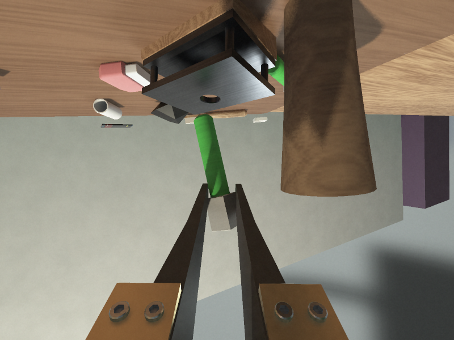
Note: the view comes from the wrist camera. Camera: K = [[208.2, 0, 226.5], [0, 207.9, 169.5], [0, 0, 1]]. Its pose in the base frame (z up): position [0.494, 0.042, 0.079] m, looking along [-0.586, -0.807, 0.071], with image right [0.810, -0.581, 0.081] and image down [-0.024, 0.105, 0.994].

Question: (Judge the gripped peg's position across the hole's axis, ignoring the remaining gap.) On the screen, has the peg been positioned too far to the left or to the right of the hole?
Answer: It has been positioned too far to the left.

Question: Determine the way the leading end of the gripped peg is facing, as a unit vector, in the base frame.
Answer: [-0.19, -0.02, -0.98]

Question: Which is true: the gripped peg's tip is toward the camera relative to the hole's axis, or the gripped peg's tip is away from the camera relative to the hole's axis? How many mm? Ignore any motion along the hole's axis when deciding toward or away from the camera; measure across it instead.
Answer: away, 3.0 mm

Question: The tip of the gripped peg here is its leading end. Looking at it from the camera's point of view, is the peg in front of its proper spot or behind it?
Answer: behind

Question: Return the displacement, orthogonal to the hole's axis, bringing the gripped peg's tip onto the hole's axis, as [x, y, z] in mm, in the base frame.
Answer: [5.9, -1.2, 0.2]

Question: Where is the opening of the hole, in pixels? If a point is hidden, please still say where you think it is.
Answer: [210, 99]

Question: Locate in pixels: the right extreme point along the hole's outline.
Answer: [220, 99]

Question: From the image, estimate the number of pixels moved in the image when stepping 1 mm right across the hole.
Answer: 1.4

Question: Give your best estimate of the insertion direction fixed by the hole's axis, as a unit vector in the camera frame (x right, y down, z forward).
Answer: [0.02, -1.00, 0.07]

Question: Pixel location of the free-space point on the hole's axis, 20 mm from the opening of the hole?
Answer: [209, 126]

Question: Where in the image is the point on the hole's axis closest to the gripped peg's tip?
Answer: [209, 116]

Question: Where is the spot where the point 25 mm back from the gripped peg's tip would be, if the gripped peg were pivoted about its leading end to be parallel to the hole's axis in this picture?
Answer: [201, 150]

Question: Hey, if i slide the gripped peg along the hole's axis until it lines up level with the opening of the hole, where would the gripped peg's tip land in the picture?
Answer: [203, 100]

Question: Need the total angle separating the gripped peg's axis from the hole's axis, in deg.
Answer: 14°
